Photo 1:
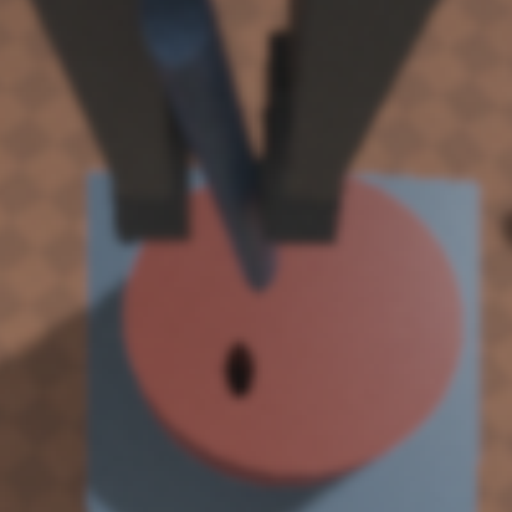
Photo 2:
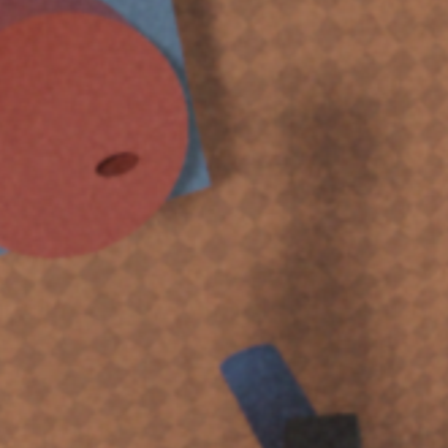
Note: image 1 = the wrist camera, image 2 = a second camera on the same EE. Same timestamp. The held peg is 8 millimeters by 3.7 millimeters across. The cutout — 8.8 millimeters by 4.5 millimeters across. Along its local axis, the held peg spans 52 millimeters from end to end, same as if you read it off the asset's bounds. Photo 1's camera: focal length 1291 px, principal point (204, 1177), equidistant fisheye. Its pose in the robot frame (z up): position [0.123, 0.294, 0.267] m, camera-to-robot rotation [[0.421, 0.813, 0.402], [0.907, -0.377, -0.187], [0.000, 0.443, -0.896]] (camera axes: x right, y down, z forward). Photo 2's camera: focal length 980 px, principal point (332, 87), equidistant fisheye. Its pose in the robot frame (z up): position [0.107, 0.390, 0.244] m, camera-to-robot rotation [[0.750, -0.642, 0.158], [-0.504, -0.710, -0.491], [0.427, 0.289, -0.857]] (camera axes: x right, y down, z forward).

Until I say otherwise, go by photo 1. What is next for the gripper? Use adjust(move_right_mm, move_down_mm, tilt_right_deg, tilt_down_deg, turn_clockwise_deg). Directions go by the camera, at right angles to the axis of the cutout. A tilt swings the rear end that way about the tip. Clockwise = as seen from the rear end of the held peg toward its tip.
adjust(0.0, -0.1, 7, 2, 0)
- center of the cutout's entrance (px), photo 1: (239, 370)
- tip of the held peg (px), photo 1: (259, 254)
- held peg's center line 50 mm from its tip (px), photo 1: (180, 18)
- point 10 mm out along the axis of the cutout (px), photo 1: (241, 358)
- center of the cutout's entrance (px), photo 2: (117, 164)
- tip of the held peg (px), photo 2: (247, 357)
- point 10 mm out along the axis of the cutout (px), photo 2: (130, 185)
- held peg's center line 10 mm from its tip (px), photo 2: (276, 408)
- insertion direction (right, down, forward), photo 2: [-0.43, -0.29, 0.86]
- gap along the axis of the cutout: 68.4 mm
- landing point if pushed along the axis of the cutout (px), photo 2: (117, 164)
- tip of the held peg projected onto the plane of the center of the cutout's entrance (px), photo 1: (239, 370)
